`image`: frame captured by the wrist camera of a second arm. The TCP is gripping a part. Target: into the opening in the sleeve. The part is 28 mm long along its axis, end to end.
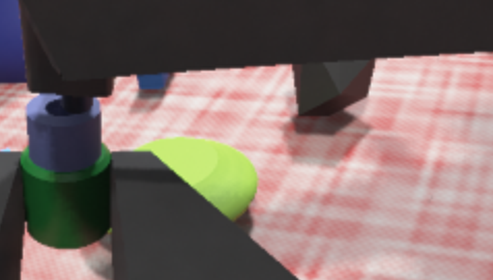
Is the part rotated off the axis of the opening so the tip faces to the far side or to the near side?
Far side

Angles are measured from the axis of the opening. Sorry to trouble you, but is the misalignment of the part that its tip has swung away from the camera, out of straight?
Yes
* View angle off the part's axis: 49 deg
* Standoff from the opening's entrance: 0.6 mm
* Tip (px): [77, 103]
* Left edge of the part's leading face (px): [61, 104]
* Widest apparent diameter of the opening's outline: 37 px
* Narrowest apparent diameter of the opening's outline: 18 px

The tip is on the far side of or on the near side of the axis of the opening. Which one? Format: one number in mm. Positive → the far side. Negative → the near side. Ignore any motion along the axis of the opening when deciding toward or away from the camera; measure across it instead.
-0.2

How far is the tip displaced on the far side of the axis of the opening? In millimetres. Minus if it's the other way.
-0.2
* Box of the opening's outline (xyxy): [44, 98, 81, 116]
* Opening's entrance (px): [63, 107]
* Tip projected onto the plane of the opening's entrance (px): [77, 107]

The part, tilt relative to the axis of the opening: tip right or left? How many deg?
Right, 1 deg
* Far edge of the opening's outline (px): [62, 98]
